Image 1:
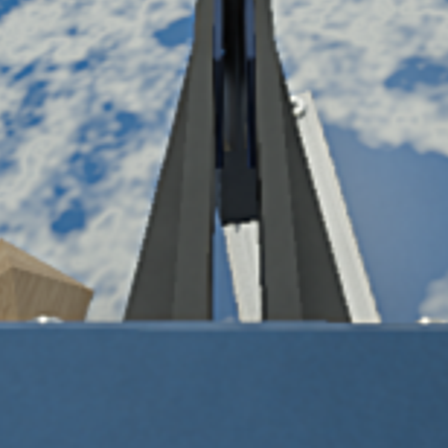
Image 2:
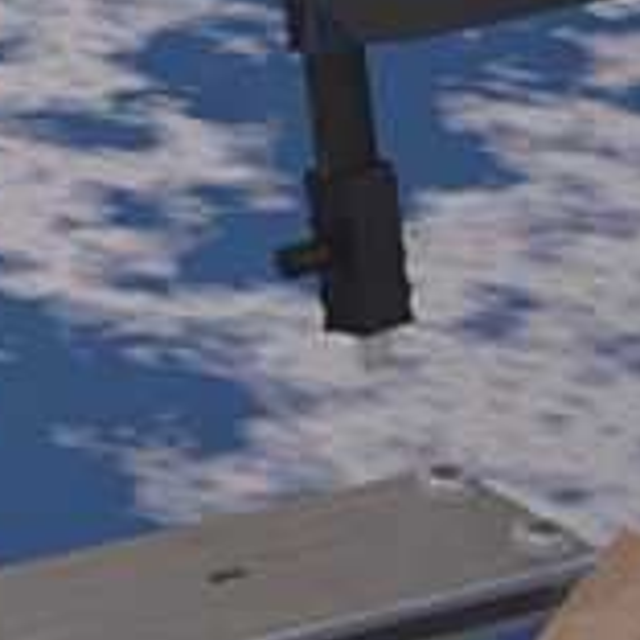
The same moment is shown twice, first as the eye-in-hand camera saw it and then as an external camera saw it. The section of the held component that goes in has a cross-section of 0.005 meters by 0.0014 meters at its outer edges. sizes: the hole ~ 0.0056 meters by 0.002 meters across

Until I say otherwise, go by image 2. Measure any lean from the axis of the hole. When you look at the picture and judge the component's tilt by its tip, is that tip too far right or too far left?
The tip is too far right.

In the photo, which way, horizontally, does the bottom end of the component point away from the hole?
Right

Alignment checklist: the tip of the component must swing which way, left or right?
left

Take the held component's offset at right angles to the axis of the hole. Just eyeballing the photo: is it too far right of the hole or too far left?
It's too far right.

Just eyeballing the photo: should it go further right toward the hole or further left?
It should go further left.

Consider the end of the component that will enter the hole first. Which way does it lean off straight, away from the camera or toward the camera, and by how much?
Toward the camera, 8°
